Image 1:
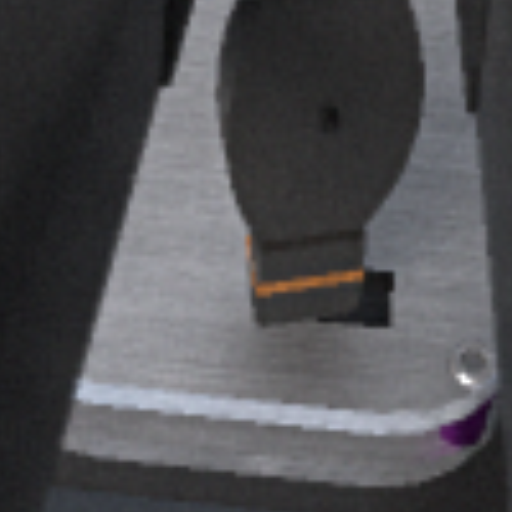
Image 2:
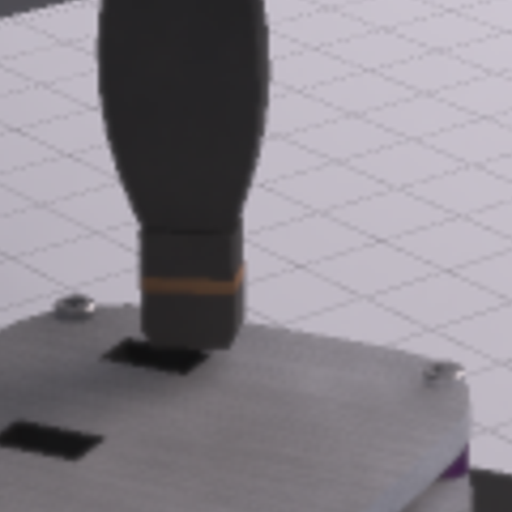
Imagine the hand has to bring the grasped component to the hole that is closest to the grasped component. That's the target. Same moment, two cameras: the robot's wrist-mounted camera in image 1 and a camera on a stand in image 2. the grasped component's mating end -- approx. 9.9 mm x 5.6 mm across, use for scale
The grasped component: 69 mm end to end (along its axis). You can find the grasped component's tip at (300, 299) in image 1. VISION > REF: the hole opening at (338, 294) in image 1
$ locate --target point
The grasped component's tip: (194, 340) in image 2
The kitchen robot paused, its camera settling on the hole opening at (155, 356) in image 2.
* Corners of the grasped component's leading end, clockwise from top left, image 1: (255, 285), (337, 272), (346, 314), (262, 327)
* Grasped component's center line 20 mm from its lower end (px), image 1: (312, 172)
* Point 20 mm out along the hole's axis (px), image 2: (148, 175)
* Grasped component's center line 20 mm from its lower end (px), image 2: (187, 159)
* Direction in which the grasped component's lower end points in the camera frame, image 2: [0.02, 0.95, 0.32]
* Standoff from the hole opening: 1.6 mm
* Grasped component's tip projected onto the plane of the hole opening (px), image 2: (195, 354)
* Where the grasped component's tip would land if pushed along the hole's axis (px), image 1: (299, 309)
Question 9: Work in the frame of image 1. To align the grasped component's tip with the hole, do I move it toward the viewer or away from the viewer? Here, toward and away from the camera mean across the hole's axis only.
Away
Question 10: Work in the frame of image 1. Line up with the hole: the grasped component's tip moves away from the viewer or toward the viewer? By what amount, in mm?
2.0 mm away
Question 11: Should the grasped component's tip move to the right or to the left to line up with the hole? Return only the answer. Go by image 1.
Right
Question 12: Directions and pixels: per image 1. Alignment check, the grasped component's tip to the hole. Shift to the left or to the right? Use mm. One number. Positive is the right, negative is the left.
+3.6
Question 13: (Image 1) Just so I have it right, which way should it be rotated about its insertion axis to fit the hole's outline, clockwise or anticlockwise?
Clockwise
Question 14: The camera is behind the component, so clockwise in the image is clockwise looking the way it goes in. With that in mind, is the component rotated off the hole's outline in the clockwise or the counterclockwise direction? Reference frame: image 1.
It's rotated off in the counterclockwise direction.
